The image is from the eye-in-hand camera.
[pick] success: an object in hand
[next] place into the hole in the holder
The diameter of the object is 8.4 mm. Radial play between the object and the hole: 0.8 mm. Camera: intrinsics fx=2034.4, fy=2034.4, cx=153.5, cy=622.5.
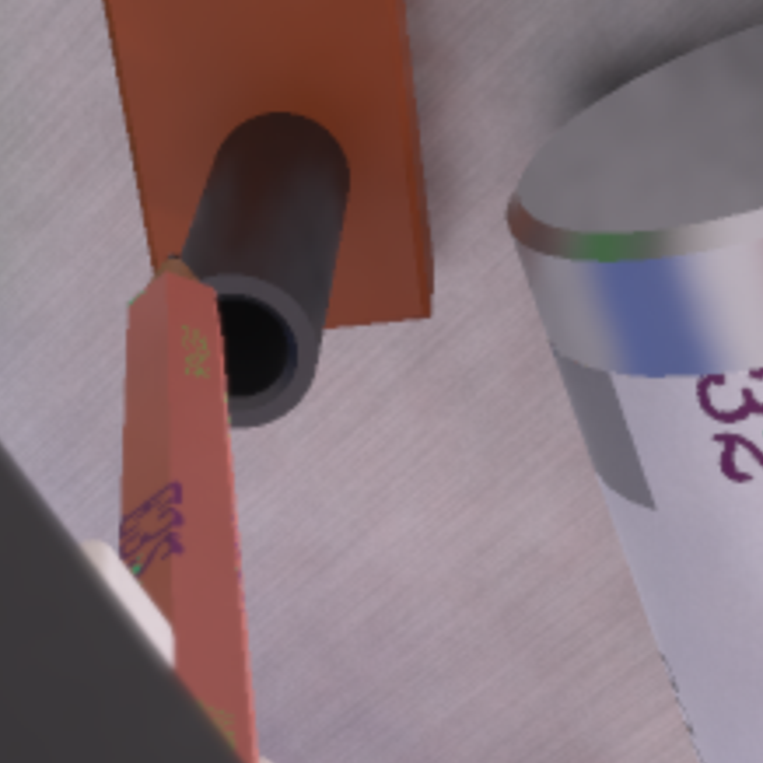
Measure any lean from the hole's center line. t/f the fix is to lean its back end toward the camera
false
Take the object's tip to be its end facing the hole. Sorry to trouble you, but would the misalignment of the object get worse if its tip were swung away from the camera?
Yes
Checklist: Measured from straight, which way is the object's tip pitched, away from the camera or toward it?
The tip is pitched 7° away from the camera.
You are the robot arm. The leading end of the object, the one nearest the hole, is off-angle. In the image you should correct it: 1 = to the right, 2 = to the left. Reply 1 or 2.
1
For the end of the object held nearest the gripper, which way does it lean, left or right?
right
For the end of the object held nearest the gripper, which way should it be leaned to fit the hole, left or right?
left
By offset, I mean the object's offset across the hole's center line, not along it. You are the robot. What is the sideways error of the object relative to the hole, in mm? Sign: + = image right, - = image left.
-8.1 mm
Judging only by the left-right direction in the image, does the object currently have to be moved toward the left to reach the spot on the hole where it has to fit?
No
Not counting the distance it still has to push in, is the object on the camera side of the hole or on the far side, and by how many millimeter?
On the camera side, 7.4 mm.
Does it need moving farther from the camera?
Yes.
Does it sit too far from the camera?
No.
